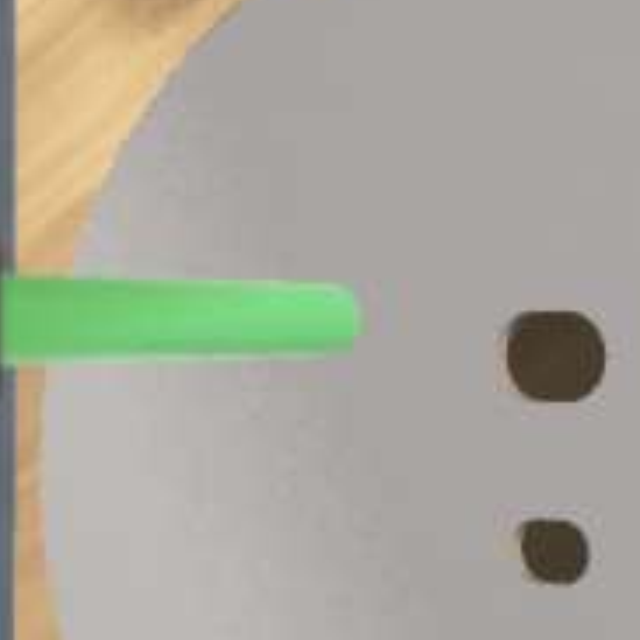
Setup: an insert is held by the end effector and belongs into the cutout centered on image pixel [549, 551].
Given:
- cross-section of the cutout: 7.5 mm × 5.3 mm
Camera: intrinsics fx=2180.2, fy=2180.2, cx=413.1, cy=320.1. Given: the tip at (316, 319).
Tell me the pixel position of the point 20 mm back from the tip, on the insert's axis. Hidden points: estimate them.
(157, 319)

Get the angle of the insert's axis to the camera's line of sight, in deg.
29.3

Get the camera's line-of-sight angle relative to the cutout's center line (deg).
31.8

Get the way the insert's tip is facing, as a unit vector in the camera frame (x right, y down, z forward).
[0.45, 0.00, 0.89]

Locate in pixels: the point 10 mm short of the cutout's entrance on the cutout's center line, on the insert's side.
(482, 562)

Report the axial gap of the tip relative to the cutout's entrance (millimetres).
31.1

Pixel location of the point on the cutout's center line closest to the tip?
(317, 589)

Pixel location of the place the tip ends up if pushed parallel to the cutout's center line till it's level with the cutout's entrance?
(548, 320)

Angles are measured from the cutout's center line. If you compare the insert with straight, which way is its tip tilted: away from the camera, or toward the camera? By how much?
Away from the camera, 8.1 degrees

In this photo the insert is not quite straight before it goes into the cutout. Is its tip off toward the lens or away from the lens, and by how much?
Away from the lens, 8.1°

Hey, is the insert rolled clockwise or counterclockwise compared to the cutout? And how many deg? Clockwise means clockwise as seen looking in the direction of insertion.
0.0°

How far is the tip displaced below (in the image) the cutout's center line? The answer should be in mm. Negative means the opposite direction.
-18.7
